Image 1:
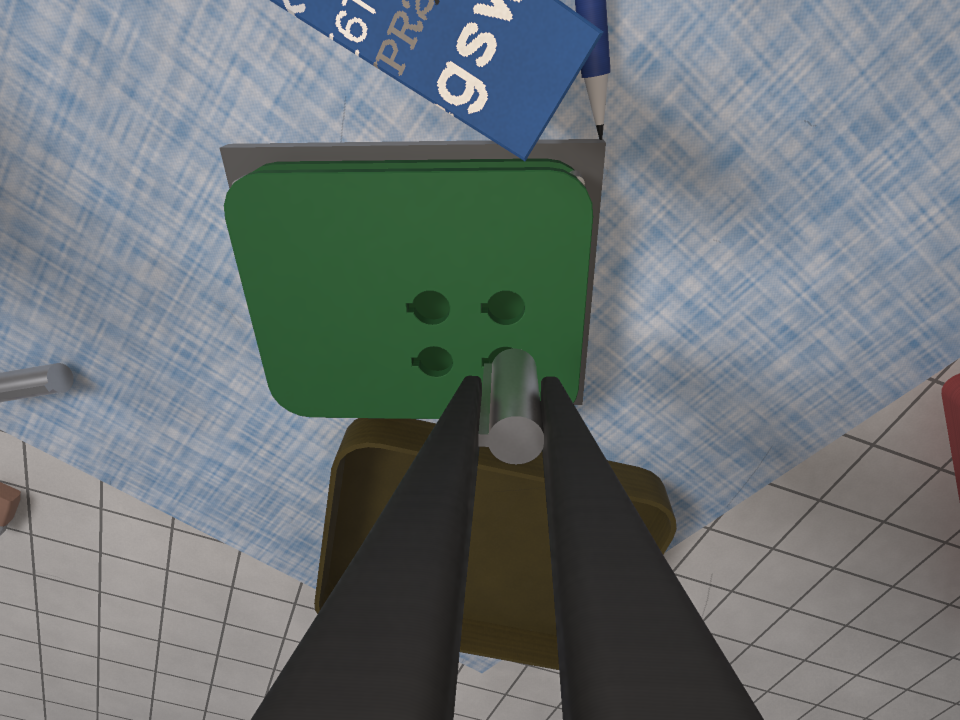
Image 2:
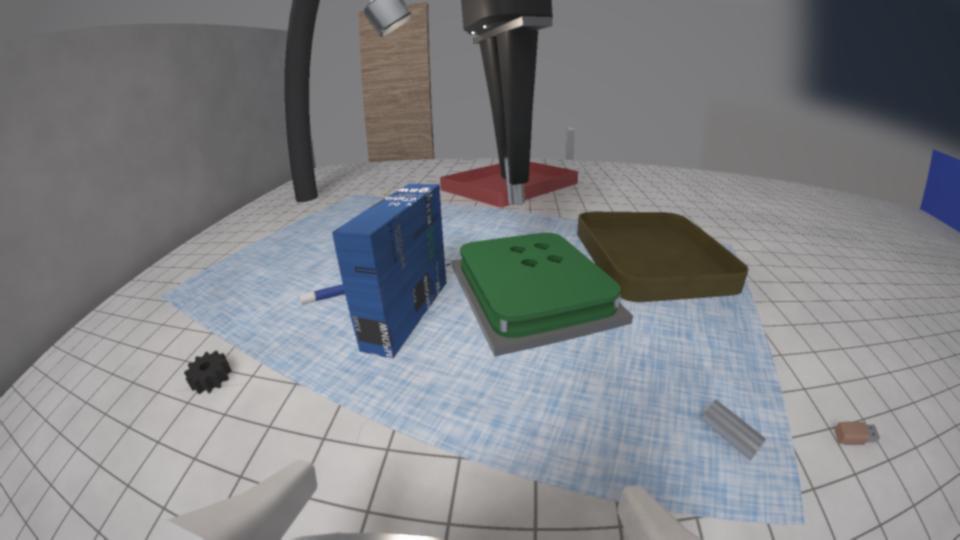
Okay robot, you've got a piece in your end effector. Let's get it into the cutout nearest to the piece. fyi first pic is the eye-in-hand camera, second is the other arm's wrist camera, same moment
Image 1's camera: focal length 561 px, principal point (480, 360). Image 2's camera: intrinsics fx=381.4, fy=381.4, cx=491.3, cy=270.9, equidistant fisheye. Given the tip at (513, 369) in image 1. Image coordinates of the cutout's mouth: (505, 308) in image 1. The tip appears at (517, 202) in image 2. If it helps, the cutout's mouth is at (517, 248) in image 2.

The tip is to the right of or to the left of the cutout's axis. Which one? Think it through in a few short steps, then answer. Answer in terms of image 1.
Tip at (513, 369), cutout at (505, 308)
Gap along the axis ≈ 41.3 mm
Pushed straight in, it lands at (513, 308)
Its miss has a component of 7.3 px to the right
Scale that way ≈ 2.8 px/mm
Offset = 7.3 / 2.8 = 2.6 mm
=> right

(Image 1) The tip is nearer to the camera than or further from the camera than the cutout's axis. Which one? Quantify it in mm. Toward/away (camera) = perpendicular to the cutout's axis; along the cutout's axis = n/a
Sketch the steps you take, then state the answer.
Image 1: tip at (513, 369), cutout at (505, 308)
Image 2: tip at (517, 202), cutout at (517, 248)
Let g be the gap along the axis, d the offset away from image 1's camera, and s the offset to the right in image 1
s ≈ 2.6 mm
In image 1 it looks 17.7 mm out along the axis: 0.43 g + 0.9 d - 0.01 s = 17.7
In image 2 it looks 38.6 mm out along the axis: 0.91 g + 0.15 d + 0.39 s = 38.6
Solving: g = 41.3 mm, d = 0.0 mm
=> 0.0 mm

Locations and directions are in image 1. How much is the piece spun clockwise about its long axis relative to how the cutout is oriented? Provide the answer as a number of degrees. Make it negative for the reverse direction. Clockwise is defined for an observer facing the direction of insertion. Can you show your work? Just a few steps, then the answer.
Across its tip, its midline runs from (487, 368) to (540, 369)
Matched to the cutout, that would run from (487, 368) to (540, 369)
So it's rolled about 0°
=> 0

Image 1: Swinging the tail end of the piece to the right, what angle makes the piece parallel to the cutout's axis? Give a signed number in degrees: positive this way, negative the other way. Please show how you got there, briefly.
Tip at (513, 369)
30 mm back along its center line: (515, 422)
If it were straight, that would be at (514, 432)
The difference has a component of 0.9 px to the right
At about 4.05 px/mm, that's 0.9 / 4.05 = 0.2 mm
Its tail end leans asin(0.2 / 30) = 0° that way
=> 0

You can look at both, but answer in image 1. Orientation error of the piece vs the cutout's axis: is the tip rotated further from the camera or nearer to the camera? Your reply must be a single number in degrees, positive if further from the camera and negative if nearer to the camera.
6

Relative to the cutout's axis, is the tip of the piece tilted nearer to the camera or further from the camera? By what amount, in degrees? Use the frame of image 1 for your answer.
further, 6°
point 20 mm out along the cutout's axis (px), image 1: (505, 335)
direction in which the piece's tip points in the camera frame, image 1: [0.04, -0.42, 0.90]
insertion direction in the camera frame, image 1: [0.05, -0.51, 0.86]
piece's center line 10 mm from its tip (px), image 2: (515, 190)
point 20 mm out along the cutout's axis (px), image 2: (518, 227)
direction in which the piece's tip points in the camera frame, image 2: [0.11, 0.87, 0.49]
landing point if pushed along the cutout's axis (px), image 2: (516, 247)
